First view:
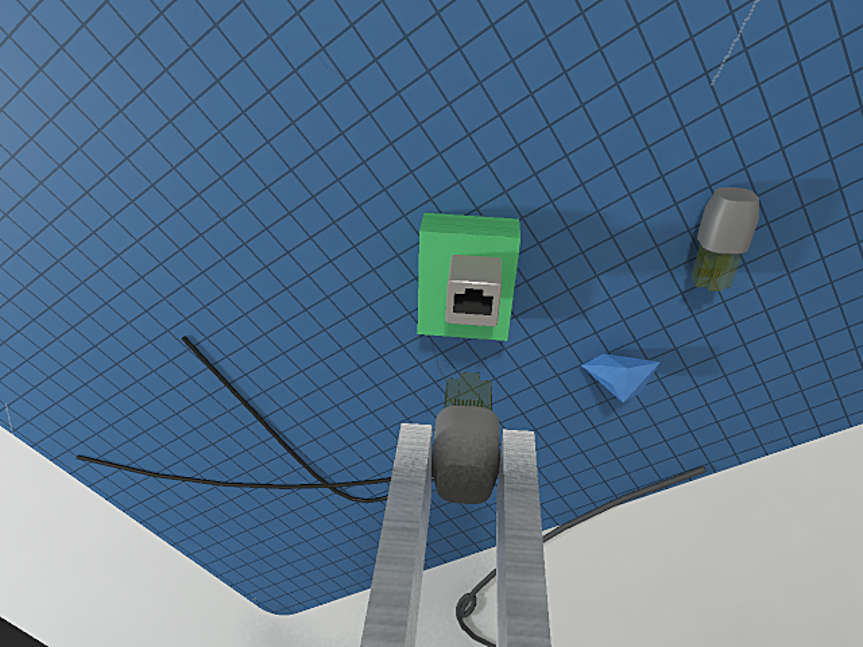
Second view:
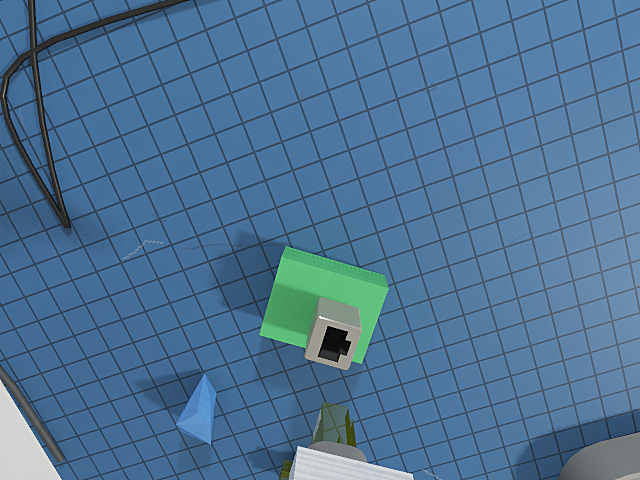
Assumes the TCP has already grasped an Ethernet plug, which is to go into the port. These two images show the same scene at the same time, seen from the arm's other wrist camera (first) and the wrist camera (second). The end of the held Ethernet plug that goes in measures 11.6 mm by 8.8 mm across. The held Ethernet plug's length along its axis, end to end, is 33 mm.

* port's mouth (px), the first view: (472, 304)
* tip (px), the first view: (469, 388)
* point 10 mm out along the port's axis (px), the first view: (472, 322)
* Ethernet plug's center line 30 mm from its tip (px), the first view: (464, 475)
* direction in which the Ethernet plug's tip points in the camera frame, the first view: [0.07, -0.52, 0.85]
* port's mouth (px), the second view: (332, 344)
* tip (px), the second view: (329, 422)
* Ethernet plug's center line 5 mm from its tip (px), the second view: (330, 436)
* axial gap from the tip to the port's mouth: 4.01 cm
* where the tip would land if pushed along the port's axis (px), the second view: (331, 344)
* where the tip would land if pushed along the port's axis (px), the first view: (473, 305)
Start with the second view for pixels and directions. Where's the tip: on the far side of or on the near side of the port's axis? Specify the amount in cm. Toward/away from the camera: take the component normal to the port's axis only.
far side, 0.01 cm
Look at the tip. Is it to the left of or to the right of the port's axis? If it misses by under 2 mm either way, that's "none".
none
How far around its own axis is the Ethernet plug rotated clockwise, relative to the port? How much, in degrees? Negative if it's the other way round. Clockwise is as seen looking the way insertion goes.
-2
